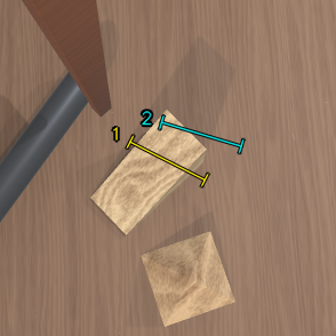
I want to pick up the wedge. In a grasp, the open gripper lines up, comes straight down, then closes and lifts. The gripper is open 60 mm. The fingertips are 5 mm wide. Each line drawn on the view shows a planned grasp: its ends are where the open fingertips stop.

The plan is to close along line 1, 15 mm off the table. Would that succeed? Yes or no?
Yes
